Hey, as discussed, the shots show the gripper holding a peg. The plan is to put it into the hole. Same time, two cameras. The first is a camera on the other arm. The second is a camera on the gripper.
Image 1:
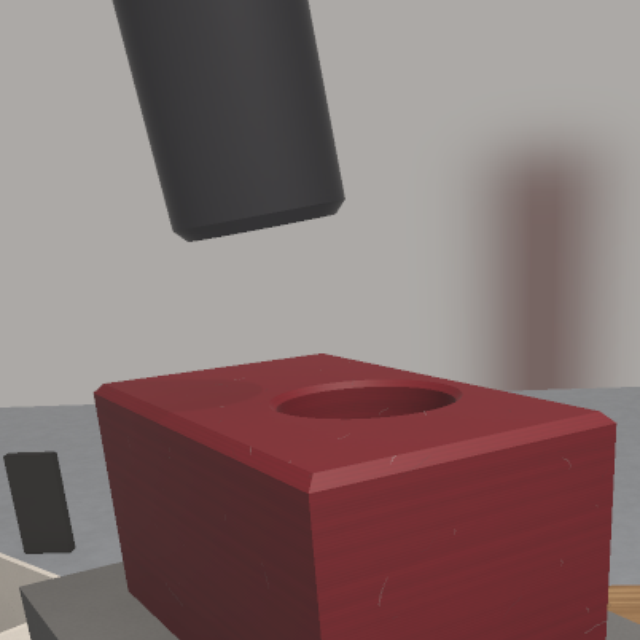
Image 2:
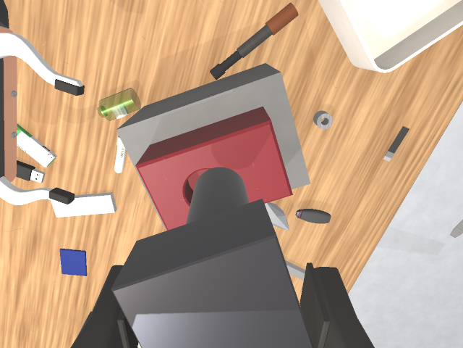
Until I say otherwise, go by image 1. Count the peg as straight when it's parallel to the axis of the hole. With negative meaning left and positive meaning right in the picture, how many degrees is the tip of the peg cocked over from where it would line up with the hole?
7.6°
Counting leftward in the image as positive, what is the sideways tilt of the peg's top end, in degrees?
7.6°
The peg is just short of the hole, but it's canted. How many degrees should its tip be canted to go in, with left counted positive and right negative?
+7.6°
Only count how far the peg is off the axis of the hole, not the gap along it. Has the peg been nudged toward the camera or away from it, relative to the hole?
Away from it
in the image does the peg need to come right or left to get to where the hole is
right
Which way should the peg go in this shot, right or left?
It should go right.
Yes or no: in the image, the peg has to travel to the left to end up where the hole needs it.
No
